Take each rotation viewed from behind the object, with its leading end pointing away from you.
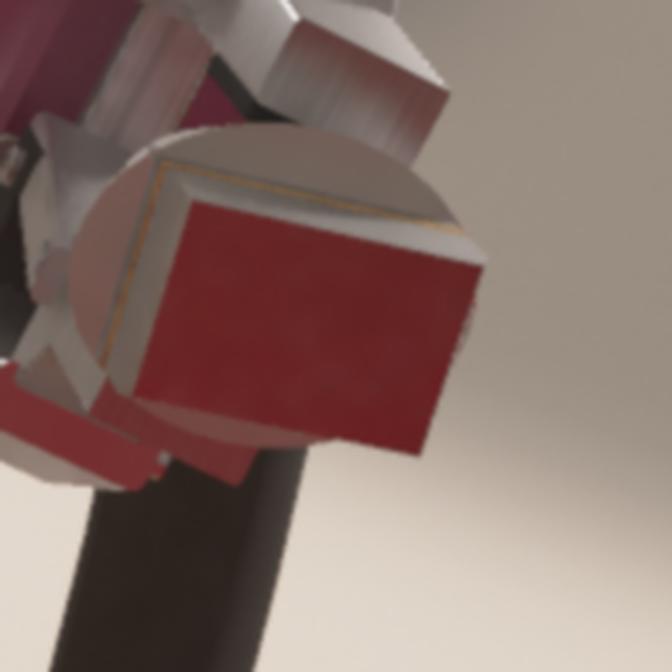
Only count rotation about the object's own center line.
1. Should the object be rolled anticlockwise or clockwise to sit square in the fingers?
Anticlockwise

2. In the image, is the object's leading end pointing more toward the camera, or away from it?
Toward
